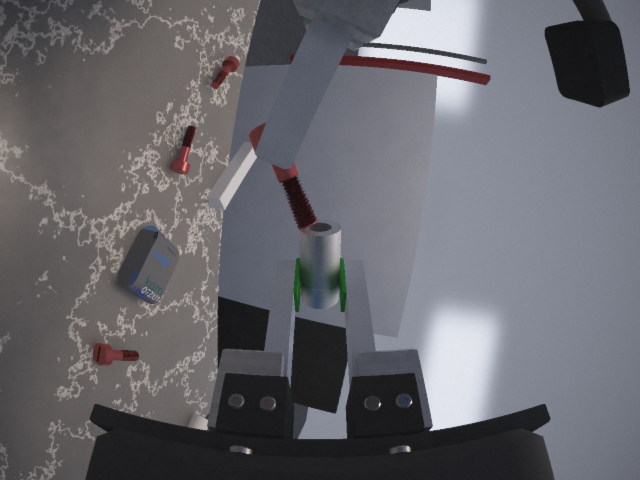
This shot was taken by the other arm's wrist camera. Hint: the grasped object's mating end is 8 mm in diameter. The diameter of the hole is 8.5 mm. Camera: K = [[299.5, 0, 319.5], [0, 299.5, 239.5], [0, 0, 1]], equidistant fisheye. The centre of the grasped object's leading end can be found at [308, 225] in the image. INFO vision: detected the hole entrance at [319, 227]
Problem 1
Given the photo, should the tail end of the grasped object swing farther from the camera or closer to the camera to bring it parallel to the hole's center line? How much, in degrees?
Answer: closer, 11.9 degrees
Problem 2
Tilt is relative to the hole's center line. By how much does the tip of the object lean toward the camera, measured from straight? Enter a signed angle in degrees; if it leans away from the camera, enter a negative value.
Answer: 11.9°
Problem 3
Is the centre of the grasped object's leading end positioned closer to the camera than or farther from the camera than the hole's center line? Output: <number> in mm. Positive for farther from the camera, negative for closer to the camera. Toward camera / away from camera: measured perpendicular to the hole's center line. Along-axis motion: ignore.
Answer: -2.9
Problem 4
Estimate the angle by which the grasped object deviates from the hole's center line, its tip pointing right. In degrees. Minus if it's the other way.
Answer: 21.3
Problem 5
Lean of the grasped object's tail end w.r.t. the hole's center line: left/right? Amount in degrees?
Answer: left, 21.3 degrees
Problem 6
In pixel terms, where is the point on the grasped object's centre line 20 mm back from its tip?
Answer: [286, 172]
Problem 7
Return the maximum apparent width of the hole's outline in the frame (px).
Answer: 23 px
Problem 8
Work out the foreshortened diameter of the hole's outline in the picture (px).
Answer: 9 px
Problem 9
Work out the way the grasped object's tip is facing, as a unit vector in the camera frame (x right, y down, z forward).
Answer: [0.37, 0.90, 0.23]
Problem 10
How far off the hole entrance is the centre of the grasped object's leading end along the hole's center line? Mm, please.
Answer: 2.0 mm
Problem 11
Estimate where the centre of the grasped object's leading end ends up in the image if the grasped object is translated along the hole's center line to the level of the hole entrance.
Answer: [308, 230]
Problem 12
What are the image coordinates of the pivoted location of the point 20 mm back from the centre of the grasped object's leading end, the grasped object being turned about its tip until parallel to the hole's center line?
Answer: [307, 169]
